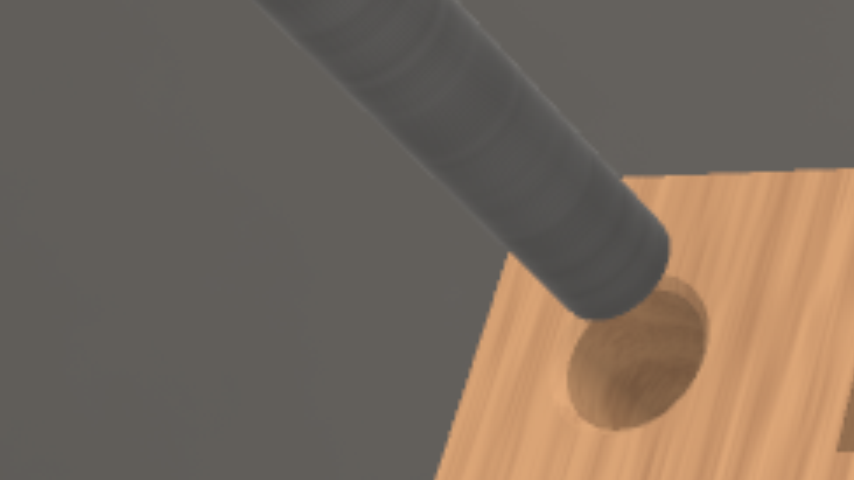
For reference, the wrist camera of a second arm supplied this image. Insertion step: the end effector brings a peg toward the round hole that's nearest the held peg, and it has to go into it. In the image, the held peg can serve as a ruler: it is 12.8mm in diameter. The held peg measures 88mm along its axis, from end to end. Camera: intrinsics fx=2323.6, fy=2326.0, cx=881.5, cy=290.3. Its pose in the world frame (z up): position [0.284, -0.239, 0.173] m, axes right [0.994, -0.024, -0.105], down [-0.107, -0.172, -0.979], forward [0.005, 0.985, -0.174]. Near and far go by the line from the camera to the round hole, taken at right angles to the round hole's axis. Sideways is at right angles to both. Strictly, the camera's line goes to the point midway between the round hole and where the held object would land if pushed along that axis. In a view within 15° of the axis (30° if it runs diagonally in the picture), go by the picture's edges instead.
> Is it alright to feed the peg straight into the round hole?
No. Swing the peg's rear end 2° toward the viewer, pivoting on its tip. Move the peg 0.56 cm toward the bottom of the picture. Then push it straight in.

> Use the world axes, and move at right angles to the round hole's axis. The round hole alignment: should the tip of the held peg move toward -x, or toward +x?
-x

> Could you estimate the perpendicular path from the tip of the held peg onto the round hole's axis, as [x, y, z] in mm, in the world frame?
[-4.9, -0.1, -2.9]

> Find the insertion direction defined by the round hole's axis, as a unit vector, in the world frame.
[0.37, 0.67, -0.64]

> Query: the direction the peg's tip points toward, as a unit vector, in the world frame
[0.37, 0.63, -0.68]
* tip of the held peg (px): [615, 266]
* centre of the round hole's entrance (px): [628, 353]
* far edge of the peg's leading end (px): [583, 237]
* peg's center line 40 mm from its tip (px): [382, 27]
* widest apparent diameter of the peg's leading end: 127 px
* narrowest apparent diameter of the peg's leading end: 87 px
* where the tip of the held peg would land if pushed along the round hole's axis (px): [672, 321]
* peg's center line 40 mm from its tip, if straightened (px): [383, 44]
